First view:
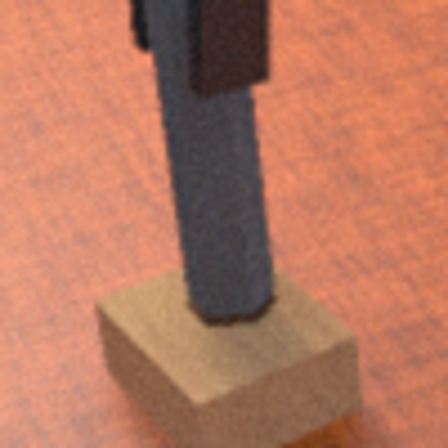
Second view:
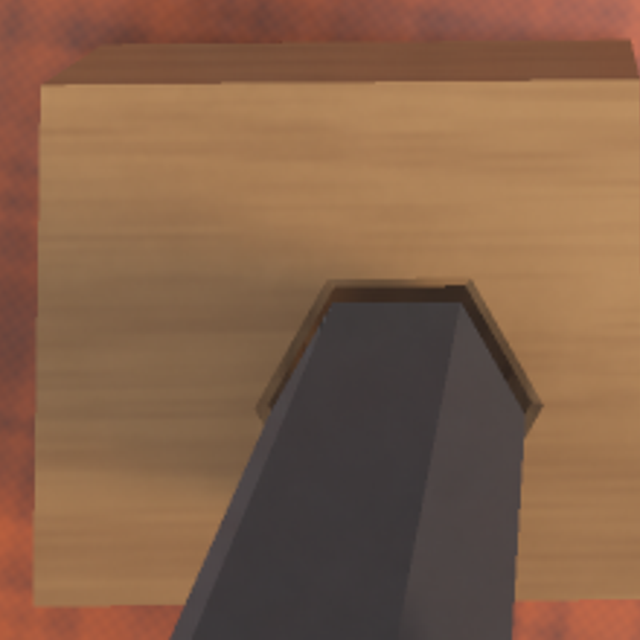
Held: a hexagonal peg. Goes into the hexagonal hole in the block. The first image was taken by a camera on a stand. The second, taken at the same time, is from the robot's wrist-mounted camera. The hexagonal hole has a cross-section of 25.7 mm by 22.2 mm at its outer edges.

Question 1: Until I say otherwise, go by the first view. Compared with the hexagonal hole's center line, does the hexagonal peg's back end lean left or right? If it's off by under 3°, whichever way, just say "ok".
ok

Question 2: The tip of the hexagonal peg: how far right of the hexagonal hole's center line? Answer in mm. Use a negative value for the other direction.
0.0
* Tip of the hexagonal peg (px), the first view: (231, 291)
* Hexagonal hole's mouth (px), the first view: (232, 300)
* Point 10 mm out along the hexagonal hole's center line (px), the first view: (228, 270)
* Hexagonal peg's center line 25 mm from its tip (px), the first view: (221, 216)
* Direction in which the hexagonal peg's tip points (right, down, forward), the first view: [0.04, 0.79, 0.61]
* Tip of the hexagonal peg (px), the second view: (396, 417)
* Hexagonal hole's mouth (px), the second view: (399, 407)
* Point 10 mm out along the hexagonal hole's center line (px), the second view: (389, 445)
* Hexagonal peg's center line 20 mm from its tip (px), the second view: (375, 501)
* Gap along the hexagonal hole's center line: 2.9 mm
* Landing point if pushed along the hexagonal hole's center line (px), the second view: (399, 406)
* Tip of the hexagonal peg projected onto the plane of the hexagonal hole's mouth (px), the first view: (232, 300)
